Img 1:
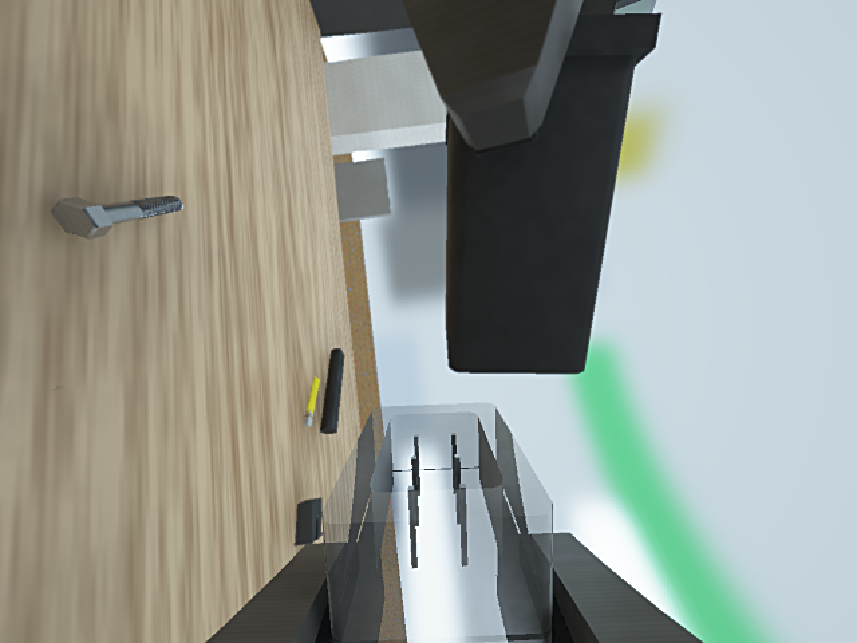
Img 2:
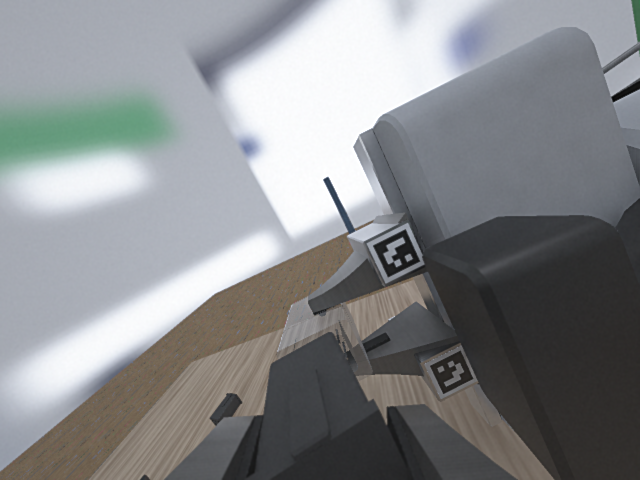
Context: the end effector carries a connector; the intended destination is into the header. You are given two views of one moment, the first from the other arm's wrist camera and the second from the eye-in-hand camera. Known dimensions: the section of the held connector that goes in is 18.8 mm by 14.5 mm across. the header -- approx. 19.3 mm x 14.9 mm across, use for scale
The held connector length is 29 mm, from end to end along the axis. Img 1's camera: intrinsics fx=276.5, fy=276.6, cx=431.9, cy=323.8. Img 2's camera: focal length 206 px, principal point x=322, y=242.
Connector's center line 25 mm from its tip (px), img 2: x=331, y=467
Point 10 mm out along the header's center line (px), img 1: x=432, y=373
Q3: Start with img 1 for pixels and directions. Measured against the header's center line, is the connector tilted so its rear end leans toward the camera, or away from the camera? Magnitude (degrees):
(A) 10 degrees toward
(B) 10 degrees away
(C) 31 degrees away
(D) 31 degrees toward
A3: A
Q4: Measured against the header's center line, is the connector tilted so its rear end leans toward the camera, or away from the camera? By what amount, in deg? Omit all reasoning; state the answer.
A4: Toward, 10 degrees
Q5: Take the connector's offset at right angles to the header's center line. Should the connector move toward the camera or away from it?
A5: toward
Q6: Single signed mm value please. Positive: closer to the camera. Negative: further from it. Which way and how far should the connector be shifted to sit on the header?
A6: 1
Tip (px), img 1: x=499, y=343
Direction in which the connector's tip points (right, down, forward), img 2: [-0.17, 0.01, 0.99]
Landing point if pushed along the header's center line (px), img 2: x=312, y=340
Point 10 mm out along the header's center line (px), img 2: x=326, y=386
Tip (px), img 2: x=312, y=369
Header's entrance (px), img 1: x=435, y=442
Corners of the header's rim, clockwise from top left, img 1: x=391, y=414, x=476, y=411, x=506, y=487, x=366, y=493
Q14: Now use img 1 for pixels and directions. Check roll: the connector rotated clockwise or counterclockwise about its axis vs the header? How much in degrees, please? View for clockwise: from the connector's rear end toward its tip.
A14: Clockwise, 2 degrees
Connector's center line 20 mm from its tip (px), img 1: x=511, y=181
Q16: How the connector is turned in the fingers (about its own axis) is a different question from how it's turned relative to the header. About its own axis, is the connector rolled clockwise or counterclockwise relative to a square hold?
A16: Counterclockwise
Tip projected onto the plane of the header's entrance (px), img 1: x=500, y=439
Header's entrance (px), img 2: x=325, y=363
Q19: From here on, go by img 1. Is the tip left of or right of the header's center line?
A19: Right
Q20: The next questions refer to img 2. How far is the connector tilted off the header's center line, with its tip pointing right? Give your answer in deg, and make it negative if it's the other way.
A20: -8
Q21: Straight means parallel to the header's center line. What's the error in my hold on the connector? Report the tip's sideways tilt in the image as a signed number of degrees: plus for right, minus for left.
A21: -8°
